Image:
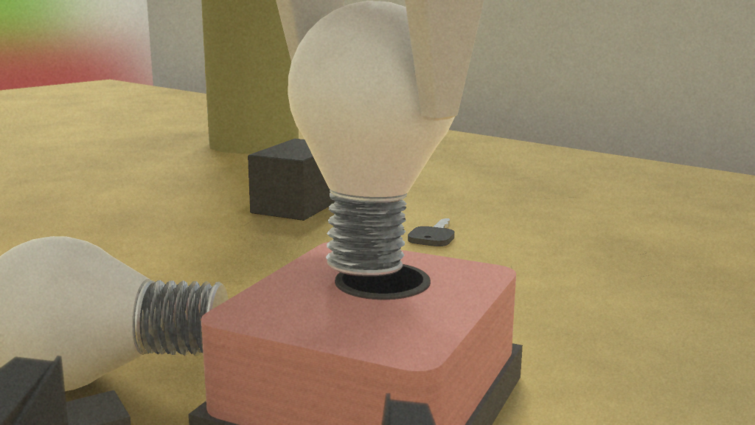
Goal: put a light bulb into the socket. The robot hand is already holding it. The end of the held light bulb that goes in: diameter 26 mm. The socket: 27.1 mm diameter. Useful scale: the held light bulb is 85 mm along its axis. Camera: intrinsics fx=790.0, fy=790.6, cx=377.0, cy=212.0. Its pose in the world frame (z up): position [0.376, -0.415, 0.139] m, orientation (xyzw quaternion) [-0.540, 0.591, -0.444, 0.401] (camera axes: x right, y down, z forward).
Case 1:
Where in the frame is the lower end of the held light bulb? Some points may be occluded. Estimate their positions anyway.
(364, 265)
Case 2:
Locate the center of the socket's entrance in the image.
(382, 278)
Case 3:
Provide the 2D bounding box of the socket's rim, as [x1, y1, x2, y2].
[342, 264, 423, 293]
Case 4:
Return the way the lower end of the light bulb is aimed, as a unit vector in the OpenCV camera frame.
[-0.05, 0.97, 0.22]
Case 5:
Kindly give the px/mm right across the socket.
3.0
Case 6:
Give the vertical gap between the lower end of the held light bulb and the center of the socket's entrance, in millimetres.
4
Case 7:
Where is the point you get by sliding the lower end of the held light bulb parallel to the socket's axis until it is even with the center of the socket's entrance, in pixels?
(364, 277)
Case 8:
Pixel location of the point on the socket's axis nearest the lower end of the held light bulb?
(382, 265)
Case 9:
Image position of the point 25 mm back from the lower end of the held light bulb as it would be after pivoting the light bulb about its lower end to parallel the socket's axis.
(364, 192)
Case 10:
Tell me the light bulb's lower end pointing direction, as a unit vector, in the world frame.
[-0.06, 0.05, -1.00]
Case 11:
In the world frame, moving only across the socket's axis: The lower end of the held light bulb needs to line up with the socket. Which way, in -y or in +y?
-y
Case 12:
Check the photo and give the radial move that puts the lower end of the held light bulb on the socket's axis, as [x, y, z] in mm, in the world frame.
[-0.9, -5.9, 0.0]
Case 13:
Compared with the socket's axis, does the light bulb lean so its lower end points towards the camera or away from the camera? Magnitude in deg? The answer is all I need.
4° towards
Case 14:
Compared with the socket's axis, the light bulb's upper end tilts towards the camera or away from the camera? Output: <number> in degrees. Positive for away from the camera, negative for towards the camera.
4
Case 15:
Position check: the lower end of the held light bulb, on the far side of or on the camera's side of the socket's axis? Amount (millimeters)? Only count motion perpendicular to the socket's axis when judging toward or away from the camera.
0 mm
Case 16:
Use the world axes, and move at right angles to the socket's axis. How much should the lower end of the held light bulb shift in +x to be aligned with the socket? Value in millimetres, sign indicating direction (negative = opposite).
-1
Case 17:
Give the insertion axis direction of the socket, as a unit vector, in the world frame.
[0.00, 0.00, -1.00]
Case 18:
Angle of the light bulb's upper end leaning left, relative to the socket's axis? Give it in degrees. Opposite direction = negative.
-3
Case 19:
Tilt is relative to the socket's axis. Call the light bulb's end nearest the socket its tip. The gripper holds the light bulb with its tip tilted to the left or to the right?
The tip is tilted to the left.
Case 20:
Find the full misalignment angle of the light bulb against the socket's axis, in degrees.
5
